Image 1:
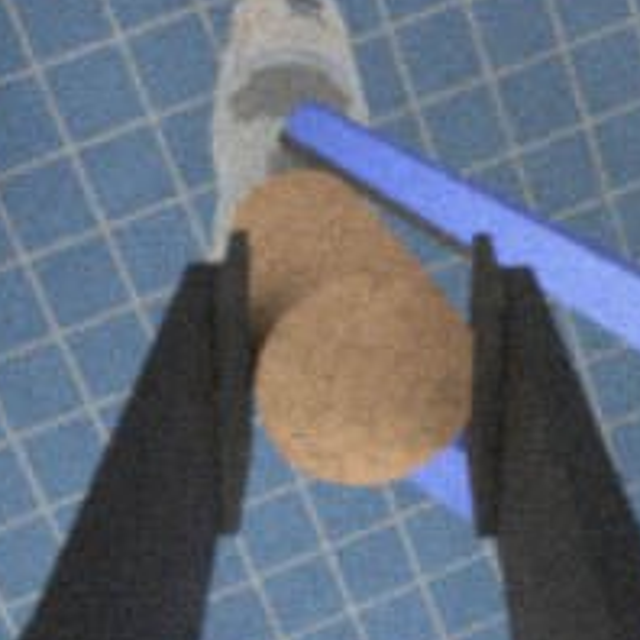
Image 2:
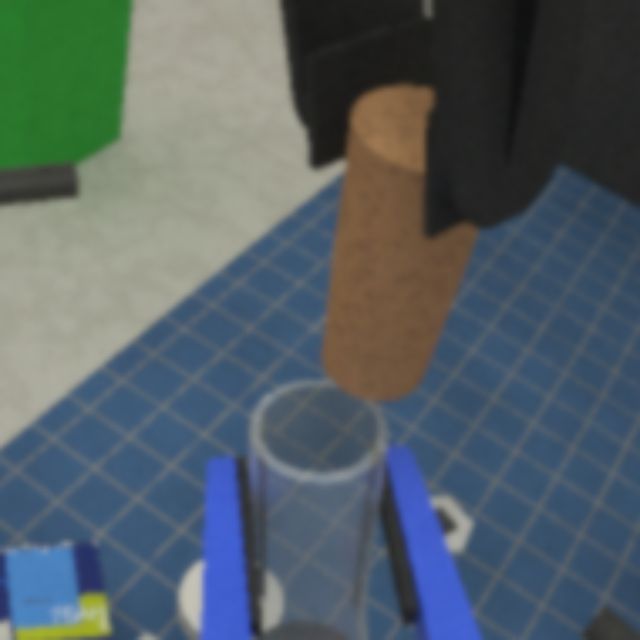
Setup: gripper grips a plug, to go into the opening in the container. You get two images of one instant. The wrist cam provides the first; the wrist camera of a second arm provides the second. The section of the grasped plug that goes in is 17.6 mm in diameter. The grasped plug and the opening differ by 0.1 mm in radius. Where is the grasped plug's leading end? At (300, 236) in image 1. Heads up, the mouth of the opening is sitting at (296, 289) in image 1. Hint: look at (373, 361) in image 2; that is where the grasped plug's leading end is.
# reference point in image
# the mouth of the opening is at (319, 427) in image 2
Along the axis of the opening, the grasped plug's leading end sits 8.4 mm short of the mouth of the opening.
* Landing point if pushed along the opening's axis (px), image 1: (299, 213)
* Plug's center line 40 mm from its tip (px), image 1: (367, 377)
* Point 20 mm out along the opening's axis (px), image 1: (298, 358)
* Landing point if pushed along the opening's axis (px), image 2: (369, 401)
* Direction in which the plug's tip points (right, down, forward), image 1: [-0.20, -0.32, 0.93]
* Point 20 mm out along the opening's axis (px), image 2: (324, 325)

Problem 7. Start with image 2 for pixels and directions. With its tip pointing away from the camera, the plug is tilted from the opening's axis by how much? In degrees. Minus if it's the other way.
4

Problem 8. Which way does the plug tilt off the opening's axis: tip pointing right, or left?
Left

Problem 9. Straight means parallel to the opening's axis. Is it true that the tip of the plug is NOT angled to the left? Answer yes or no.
no

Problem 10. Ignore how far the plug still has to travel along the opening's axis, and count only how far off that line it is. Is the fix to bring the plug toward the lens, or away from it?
Toward the lens, 6.1 mm.
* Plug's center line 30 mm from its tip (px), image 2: (412, 200)
